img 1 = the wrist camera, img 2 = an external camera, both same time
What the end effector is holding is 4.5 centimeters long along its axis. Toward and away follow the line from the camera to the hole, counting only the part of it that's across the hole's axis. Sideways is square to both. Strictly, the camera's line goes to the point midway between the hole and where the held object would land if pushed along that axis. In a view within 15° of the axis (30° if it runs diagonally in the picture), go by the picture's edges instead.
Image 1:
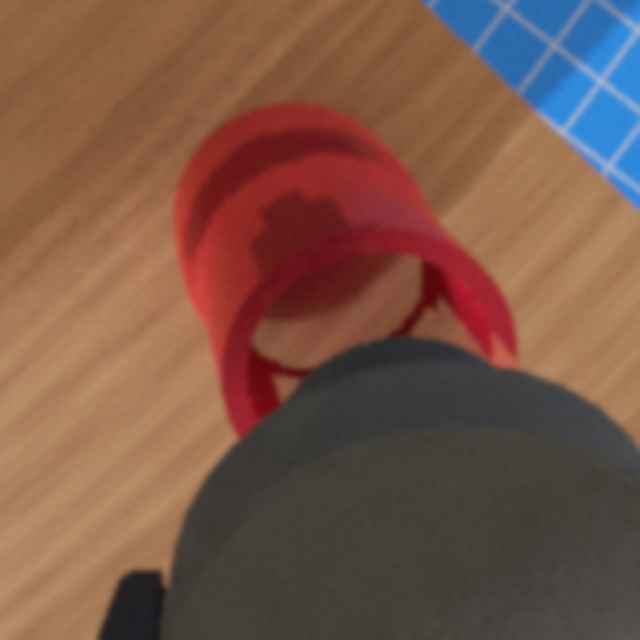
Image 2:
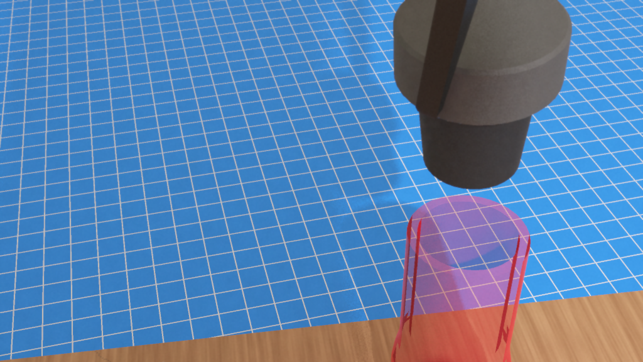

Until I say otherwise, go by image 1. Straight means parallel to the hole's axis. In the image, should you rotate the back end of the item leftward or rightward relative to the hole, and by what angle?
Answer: Rightward, 6.1°
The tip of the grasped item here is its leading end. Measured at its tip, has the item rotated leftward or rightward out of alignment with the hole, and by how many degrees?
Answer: Rightward, 6.1°
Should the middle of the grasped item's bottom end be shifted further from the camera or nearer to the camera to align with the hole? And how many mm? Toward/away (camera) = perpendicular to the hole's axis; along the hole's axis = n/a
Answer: 2 mm further
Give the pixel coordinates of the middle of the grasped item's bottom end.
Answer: [399, 453]
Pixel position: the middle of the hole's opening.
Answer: [371, 368]
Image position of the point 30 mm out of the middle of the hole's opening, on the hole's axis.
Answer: [421, 458]
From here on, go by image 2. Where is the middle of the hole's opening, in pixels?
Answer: [468, 234]
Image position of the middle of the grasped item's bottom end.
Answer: [471, 155]
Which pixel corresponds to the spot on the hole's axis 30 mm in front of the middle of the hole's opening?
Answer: [479, 155]
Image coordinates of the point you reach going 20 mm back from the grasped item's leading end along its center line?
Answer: [475, 99]
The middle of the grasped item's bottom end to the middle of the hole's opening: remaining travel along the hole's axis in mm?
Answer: 31 mm
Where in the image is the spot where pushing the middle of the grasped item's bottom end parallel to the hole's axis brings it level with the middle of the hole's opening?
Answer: [460, 236]
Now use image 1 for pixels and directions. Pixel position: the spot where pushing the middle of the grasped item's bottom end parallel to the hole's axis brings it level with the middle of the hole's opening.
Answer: [352, 360]
